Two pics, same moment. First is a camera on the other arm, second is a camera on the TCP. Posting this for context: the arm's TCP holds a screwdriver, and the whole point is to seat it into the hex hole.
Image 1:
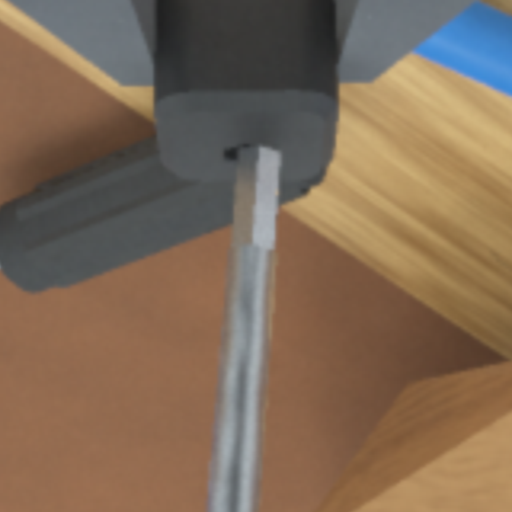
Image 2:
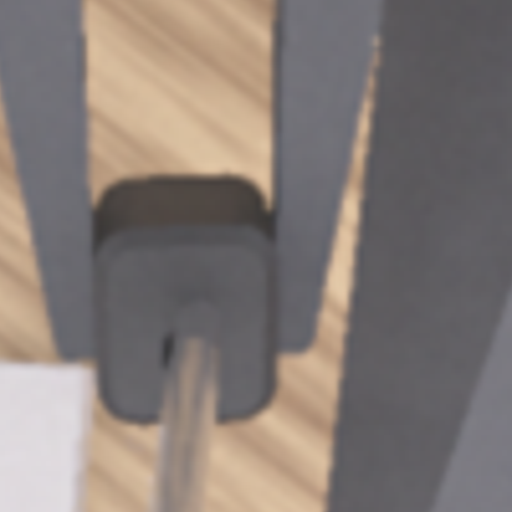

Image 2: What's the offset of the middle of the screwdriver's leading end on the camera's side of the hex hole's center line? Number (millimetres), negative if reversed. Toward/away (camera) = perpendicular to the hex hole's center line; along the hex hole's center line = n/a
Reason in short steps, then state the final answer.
Image 2: tip at [200, 320], hex hole at [187, 351]
Image 1: tip at [259, 152], hex hole at [247, 155]
Let g be the gap along the axis, d the offset away from image 2's camera, and s the offset to the right in image 2
s ≈ 1.5 mm
In image 2 it looks -2.8 mm out along the axis: 0.38 g + 0.92 d - 0.01 s = -2.8
In image 1 it looks -0.2 mm out along the axis: 0.92 g + 0.39 d - 0.03 s = -0.2
Solving: g = 1.4 mm, d = -3.6 mm
So: +3.6

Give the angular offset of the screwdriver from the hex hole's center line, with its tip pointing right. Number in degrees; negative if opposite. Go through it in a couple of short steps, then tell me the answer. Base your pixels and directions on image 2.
Tip at [200, 320]
30 mm back along its center line: [183, 453]
If it were straight, that would be at [214, 456]
The difference has a component of 30.2 px left
At about 12.18 px/mm, that's 30.2 / 12.18 = 2.5 mm
Its rear end leans asin(2.5 / 30) = 5° that way, so its tip points right
So: +5

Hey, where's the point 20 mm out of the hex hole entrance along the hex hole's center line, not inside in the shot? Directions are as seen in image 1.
[249, 359]

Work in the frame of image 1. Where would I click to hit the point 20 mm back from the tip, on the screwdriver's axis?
[244, 360]

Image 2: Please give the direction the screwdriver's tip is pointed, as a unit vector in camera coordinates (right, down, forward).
[0.10, -0.52, 0.85]

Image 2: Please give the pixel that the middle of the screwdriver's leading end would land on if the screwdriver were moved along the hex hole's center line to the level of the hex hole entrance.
[199, 315]

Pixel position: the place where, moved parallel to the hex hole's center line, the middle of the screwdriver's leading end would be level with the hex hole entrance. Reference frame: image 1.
[259, 140]
